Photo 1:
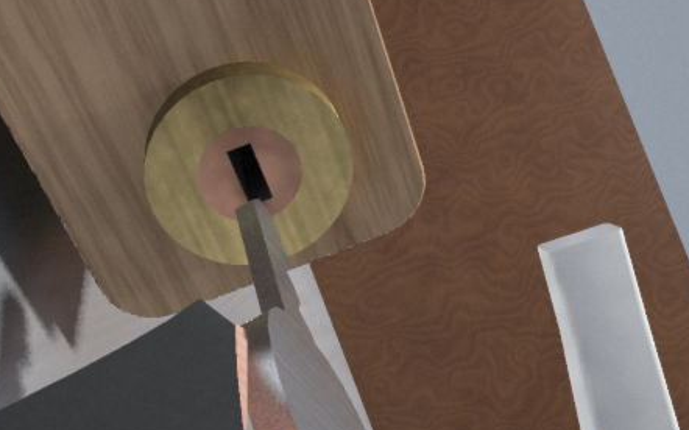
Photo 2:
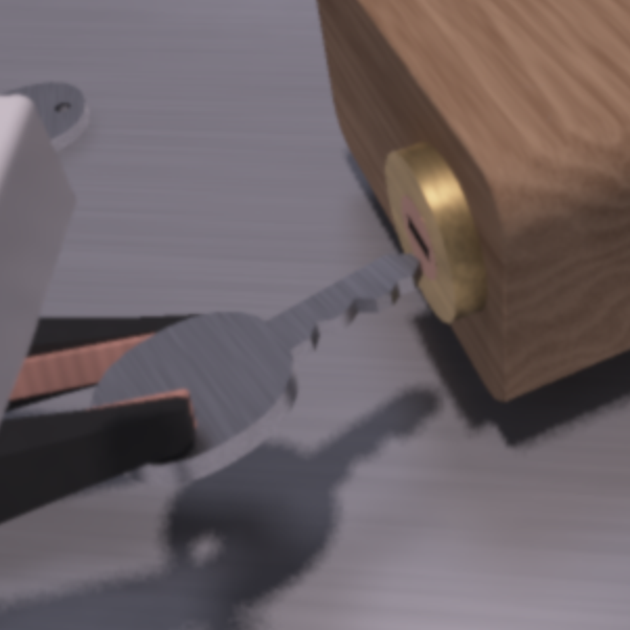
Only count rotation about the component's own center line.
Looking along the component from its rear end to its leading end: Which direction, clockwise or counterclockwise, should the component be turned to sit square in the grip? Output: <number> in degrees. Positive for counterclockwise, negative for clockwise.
21

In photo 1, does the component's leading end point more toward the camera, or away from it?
Away

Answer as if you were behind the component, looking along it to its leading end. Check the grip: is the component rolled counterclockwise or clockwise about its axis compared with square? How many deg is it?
21 degrees clockwise
